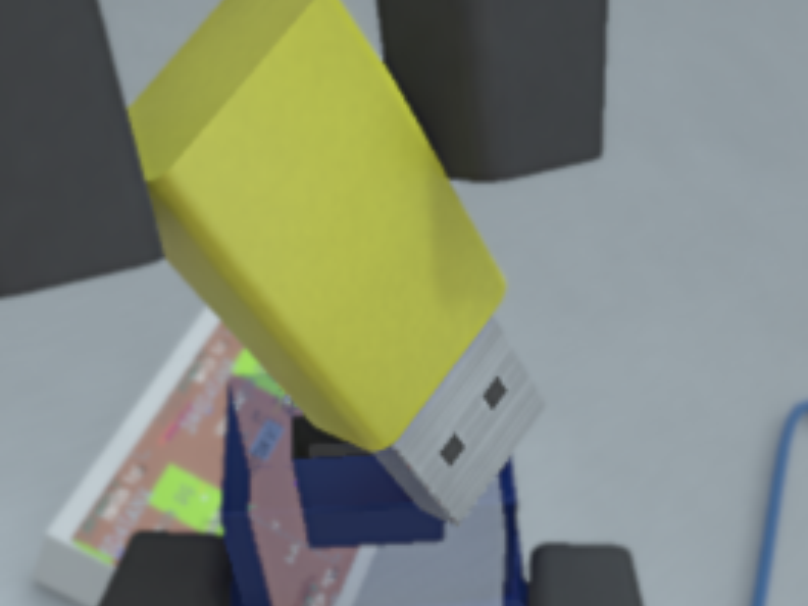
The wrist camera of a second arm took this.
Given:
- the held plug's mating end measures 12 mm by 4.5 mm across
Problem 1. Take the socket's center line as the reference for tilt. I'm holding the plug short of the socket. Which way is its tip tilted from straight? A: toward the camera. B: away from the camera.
B

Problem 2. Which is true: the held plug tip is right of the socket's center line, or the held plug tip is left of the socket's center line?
right

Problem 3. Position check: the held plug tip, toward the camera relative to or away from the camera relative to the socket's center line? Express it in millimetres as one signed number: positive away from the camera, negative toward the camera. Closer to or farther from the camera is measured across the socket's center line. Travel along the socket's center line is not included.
-5.6

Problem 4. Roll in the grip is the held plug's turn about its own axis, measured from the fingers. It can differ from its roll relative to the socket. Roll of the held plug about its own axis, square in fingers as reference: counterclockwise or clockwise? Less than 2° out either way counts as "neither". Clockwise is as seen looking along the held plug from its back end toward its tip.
counterclockwise

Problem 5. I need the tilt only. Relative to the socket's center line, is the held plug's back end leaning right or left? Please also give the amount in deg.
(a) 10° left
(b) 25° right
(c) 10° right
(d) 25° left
d

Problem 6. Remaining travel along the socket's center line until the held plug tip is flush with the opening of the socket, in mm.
2.8 mm

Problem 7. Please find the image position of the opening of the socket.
(366, 433)

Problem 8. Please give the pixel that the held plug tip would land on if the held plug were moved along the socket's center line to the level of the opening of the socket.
(483, 481)

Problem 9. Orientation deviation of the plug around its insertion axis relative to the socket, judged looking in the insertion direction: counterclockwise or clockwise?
counterclockwise

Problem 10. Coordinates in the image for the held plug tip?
(484, 457)

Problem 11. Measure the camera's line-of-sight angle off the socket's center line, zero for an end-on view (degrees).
43°
